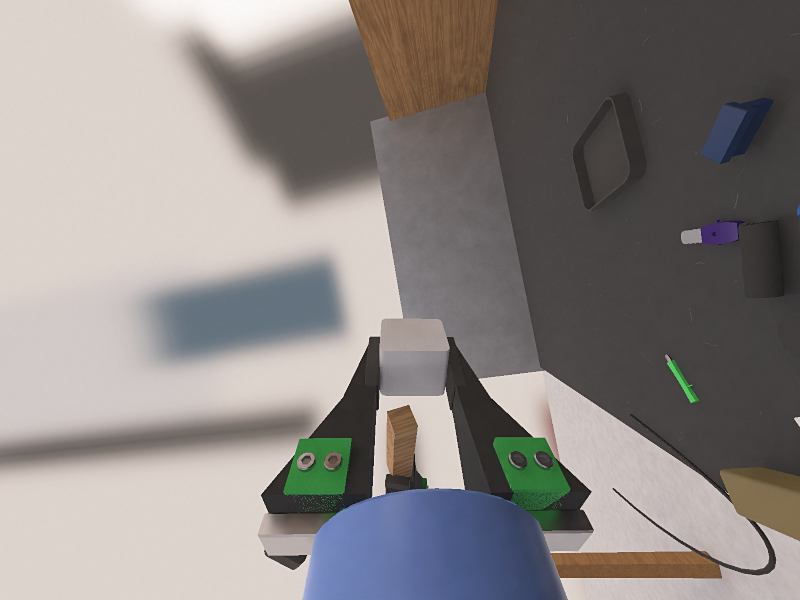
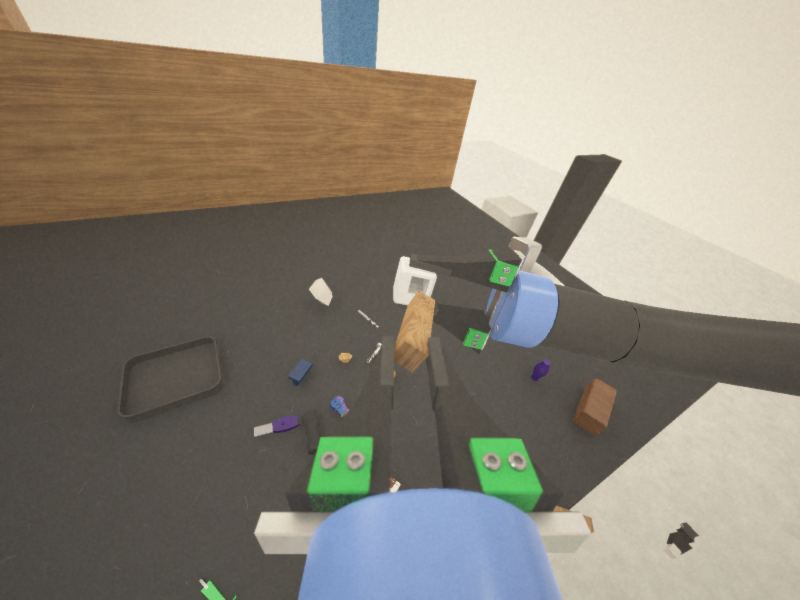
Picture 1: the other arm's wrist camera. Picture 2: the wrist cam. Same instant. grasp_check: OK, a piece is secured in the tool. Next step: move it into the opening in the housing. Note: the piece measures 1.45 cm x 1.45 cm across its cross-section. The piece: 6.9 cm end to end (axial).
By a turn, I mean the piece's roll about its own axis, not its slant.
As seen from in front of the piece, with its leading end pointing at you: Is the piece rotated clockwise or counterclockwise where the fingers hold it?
counterclockwise
